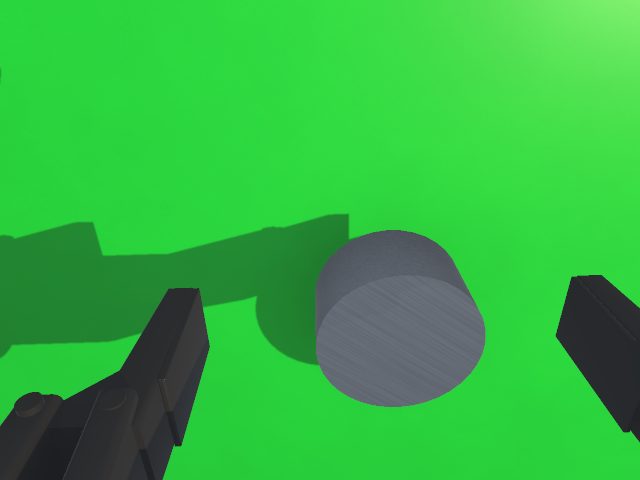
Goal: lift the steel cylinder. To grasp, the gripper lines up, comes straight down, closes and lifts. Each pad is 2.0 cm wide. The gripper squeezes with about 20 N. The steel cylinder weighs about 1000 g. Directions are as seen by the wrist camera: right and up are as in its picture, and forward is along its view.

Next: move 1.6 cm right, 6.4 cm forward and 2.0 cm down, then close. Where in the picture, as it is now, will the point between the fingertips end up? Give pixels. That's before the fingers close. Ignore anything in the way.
(400, 337)

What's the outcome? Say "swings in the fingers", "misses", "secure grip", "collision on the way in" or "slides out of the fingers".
secure grip

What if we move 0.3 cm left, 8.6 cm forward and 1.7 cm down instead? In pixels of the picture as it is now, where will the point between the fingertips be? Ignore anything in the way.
(350, 319)

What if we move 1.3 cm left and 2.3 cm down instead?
(336, 397)

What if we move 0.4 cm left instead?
(367, 312)

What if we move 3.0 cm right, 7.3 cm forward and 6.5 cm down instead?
(431, 436)

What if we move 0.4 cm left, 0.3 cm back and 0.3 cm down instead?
(369, 326)

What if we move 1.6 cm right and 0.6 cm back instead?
(449, 315)

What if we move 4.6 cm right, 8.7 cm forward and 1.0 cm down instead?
(459, 304)

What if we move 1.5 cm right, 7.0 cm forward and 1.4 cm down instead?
(396, 318)
